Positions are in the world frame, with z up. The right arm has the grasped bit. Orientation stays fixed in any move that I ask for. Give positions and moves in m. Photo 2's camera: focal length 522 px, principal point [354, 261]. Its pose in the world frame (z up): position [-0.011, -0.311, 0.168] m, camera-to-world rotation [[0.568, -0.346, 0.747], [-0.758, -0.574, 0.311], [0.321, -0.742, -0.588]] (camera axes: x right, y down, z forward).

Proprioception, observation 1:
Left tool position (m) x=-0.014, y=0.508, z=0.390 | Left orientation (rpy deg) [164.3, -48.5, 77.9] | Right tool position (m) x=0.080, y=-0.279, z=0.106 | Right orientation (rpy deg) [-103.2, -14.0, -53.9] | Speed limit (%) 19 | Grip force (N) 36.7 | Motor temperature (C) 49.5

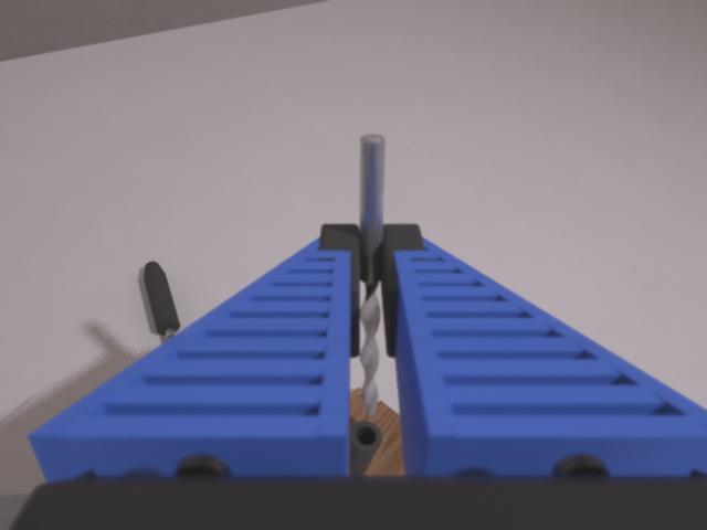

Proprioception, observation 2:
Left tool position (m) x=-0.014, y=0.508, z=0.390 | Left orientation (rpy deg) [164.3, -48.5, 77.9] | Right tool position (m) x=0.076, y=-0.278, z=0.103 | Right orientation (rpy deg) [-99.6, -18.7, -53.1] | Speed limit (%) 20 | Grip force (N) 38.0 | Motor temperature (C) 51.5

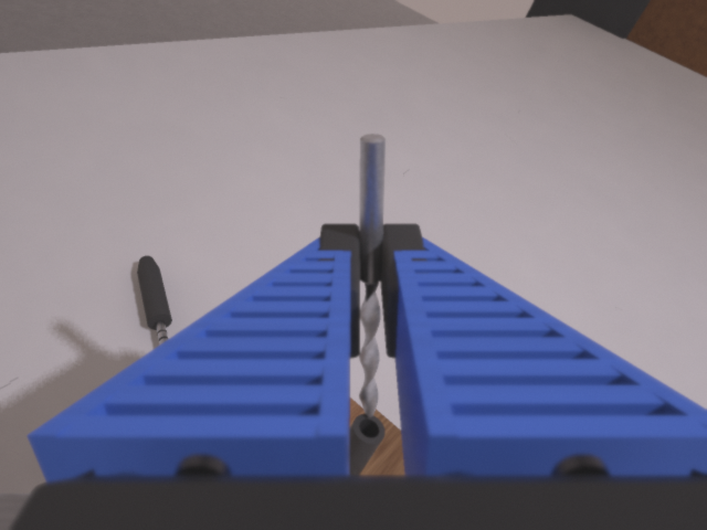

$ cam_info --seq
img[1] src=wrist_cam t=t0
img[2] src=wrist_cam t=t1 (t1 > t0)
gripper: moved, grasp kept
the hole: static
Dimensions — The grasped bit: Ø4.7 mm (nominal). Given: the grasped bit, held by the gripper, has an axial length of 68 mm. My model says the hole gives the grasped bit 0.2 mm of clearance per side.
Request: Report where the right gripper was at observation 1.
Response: x=0.080, y=-0.279, z=0.106
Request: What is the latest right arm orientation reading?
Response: [-99.6, -18.7, -53.1]
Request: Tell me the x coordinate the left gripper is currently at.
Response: -0.014
